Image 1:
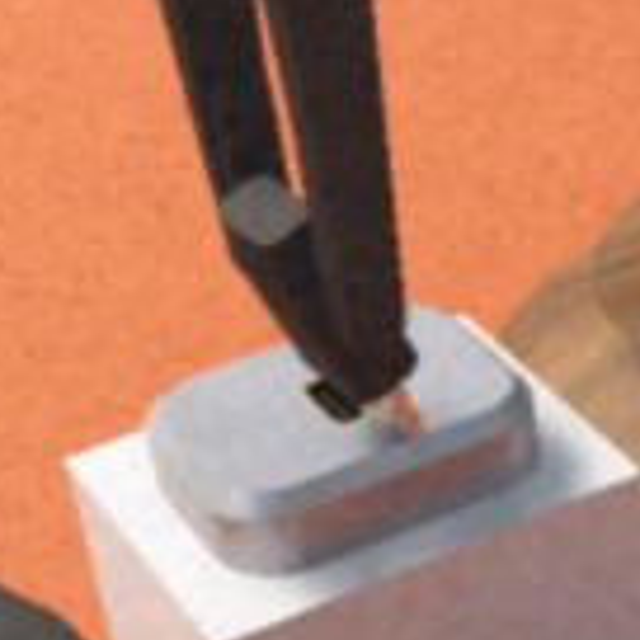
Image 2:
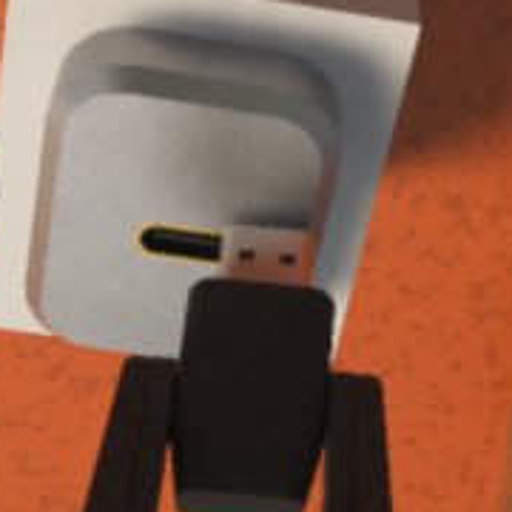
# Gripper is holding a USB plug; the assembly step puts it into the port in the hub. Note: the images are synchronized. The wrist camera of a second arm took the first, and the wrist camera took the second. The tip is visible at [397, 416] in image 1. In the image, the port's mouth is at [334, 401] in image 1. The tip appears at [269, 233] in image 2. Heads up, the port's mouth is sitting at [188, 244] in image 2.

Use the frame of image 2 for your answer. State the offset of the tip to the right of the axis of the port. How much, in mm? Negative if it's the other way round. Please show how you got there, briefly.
Tip at [269, 233], port at [188, 244]
Gap along the axis ≈ 0.6 mm
Pushed straight in, it lands at [270, 228]
Its miss has a component of 79.5 px to the right
Scale that way ≈ 11.04 px/mm
Offset = 79.5 / 11.04 = 7.2 mm
=> 7.2

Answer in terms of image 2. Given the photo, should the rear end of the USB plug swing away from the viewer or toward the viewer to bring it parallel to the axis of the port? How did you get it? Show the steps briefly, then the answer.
If it were straight, the USB plug would be seen about 38° from end-on
It's seen about 58° from end-on
Its rear end leans 58 - 38 = 20° away from the viewer, so its tip points toward the viewer
=> toward

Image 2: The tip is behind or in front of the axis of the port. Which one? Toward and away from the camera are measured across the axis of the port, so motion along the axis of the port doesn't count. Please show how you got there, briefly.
Image 2: tip at [269, 233], port at [188, 244]
Image 1: tip at [397, 416], port at [334, 401]
Let g be the gap along the axis, d the offset away from image 2's camera, and s the offset to the right in image 2
s ≈ 7.2 mm
In image 2 it looks -1.8 mm out along the axis: 0.63 g + 0.78 d - 0.03 s = -1.8
In image 1 it looks -2.4 mm out along the axis: 0.85 g - 0.22 d - 0.48 s = -2.4
Solving: g = 0.6 mm, d = -2.5 mm
=> in front

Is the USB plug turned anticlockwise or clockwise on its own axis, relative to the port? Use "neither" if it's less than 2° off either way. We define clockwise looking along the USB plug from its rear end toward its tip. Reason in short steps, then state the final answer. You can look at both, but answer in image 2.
Across its tip, its midline runs from [224, 228] to [314, 237]
Matched to the port, that would run from [224, 226] to [314, 239]
So it's rolled about 6° anticlockwise
=> anticlockwise

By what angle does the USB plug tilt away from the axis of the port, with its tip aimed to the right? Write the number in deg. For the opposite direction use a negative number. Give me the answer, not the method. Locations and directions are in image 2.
2

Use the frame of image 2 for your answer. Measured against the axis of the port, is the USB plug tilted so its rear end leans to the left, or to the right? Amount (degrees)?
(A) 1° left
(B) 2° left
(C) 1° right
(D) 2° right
B
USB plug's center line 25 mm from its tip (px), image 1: [268, 217]
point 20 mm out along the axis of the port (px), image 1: [299, 211]
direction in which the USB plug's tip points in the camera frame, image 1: [0.34, 0.66, 0.67]
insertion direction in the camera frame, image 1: [0.06, 0.83, 0.56]
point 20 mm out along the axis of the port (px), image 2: [169, 402]
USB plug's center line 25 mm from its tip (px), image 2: [240, 498]
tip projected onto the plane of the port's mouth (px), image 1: [398, 421]

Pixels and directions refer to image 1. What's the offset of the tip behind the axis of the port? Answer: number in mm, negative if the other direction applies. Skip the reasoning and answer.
-5.4

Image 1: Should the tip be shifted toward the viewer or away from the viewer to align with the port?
away
